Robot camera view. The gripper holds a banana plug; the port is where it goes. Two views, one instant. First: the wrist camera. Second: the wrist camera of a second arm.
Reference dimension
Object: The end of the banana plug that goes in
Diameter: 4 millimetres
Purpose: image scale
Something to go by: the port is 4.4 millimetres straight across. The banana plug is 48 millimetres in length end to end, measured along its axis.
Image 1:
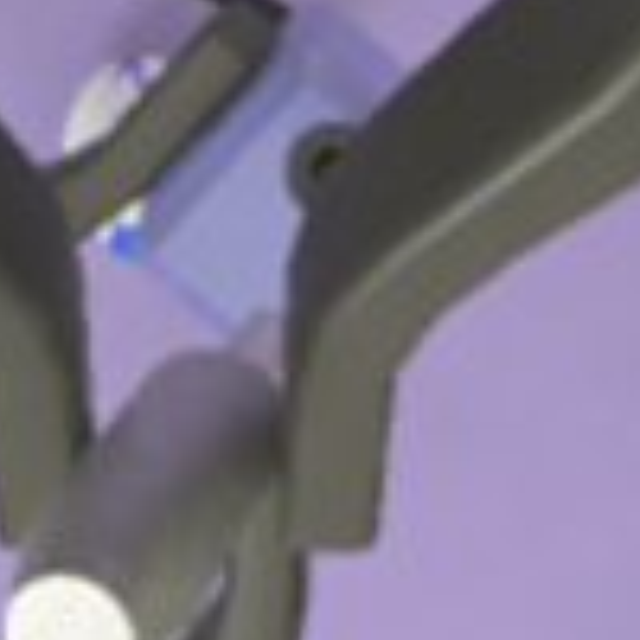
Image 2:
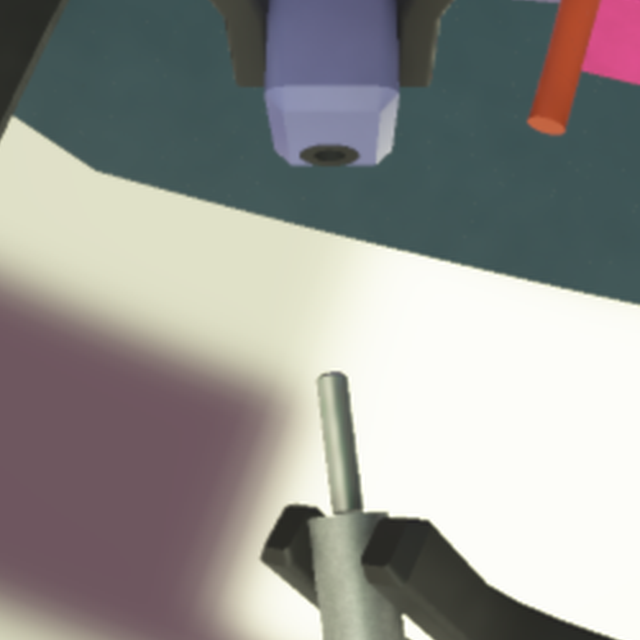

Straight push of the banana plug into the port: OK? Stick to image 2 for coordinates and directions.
No. Swing the banana plug's back end 6.7 degrees left and 5.4 degrees away from the camera, pivoting on its tip. Move the banana plug 5 mm away from the camera. Then guide it straight in.
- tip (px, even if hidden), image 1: (272, 332)
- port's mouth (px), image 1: (337, 172)
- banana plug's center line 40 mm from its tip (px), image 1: (111, 572)
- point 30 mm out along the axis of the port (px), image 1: (324, 284)
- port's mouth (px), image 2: (329, 155)
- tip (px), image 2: (331, 374)
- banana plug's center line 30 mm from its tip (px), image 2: (361, 612)
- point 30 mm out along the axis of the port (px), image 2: (328, 370)
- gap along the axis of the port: 31 mm
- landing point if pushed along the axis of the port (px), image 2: (332, 143)
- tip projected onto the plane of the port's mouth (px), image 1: (294, 209)
